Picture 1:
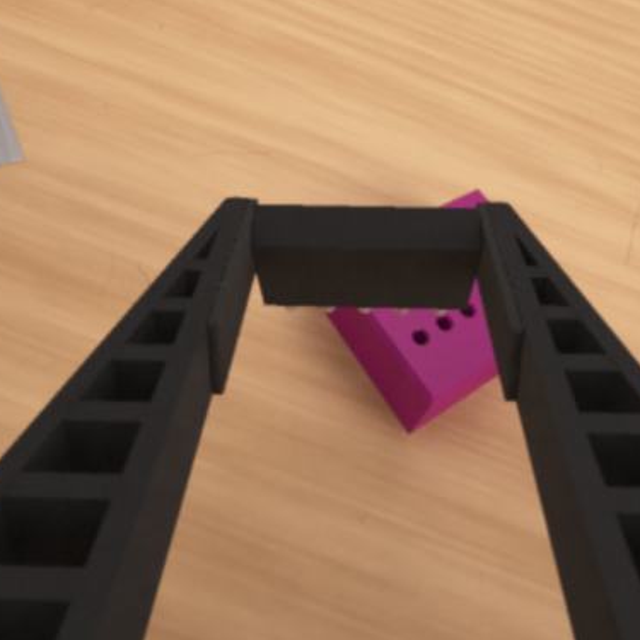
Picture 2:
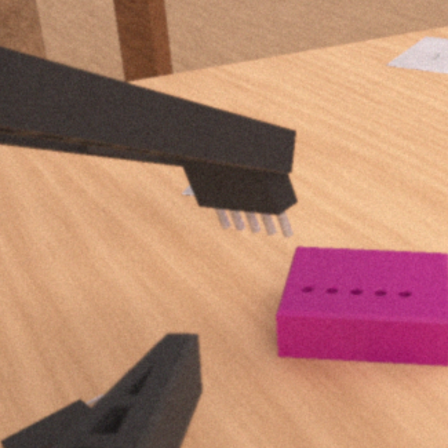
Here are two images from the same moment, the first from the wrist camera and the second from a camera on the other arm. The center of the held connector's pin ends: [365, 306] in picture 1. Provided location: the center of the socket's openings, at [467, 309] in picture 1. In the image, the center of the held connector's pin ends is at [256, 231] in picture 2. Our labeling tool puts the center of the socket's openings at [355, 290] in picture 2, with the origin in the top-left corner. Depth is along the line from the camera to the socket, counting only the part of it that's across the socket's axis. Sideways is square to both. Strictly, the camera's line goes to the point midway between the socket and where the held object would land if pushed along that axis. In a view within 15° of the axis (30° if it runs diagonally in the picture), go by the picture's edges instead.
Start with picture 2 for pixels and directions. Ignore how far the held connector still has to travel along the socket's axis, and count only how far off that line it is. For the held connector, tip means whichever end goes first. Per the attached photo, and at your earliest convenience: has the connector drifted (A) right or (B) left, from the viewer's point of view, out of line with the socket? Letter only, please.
B
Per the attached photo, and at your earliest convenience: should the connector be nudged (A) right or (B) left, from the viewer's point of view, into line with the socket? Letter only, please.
A
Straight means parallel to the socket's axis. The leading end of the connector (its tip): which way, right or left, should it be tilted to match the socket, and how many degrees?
Left, 16.1°
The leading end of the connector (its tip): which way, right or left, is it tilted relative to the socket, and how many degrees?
Right, 16.1°
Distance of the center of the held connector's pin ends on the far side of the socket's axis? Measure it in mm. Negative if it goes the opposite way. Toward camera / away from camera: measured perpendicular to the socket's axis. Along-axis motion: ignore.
12.0
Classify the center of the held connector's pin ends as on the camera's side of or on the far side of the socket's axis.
far side
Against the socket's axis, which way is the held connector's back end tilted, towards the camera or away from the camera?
away
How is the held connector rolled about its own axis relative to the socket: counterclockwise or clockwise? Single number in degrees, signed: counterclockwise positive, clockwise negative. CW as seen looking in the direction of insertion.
-36.1
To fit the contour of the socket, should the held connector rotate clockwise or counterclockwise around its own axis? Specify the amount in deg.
counterclockwise, 36.1°
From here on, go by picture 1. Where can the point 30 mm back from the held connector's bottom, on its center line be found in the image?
[366, 241]
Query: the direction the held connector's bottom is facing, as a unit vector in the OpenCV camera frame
[0.01, 0.59, 0.81]
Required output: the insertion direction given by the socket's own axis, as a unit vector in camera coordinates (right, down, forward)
[-0.25, 0.68, 0.69]
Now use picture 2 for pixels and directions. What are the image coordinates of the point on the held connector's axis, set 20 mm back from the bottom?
[235, 176]
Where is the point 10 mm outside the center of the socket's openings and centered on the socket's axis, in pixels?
[356, 264]
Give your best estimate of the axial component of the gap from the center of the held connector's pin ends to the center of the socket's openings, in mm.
16.9 mm
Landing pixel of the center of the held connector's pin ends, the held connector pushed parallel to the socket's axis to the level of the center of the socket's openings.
[259, 274]
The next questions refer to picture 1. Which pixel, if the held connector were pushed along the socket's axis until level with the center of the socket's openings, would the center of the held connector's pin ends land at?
[346, 343]
